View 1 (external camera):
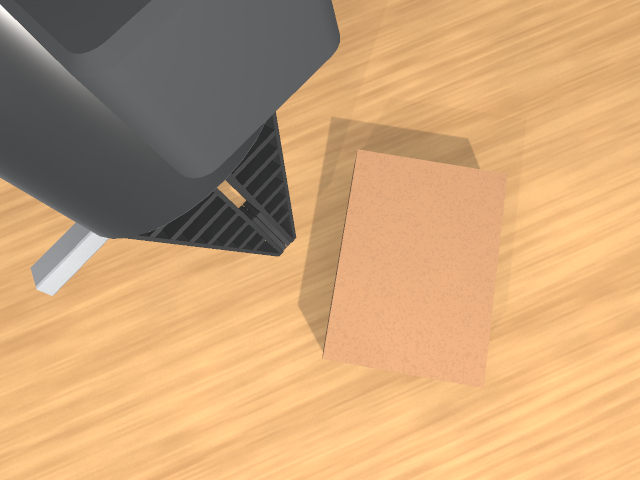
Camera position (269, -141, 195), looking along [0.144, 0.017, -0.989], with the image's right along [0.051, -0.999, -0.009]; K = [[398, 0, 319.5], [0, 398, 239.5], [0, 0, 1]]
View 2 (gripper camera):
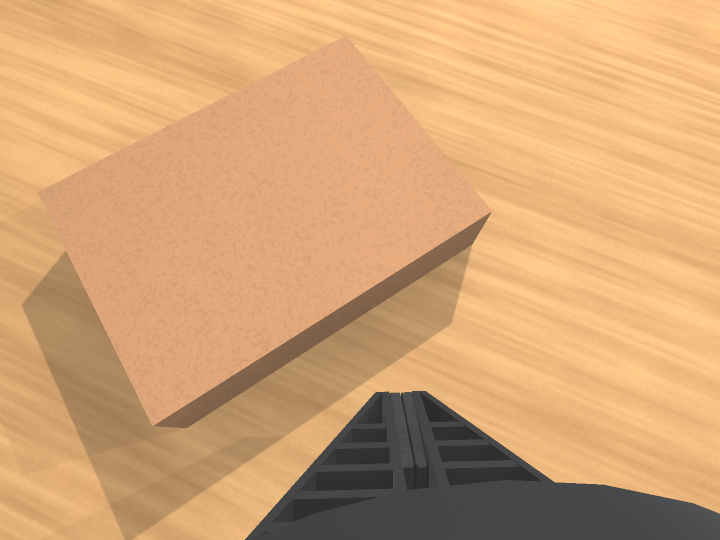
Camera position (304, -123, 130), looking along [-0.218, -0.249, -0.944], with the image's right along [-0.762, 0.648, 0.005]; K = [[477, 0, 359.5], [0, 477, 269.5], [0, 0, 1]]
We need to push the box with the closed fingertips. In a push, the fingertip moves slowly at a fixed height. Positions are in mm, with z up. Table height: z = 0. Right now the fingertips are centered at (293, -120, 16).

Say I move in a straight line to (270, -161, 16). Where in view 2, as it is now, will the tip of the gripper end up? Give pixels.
(362, 231)

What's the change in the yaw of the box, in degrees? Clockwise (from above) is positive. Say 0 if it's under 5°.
-19
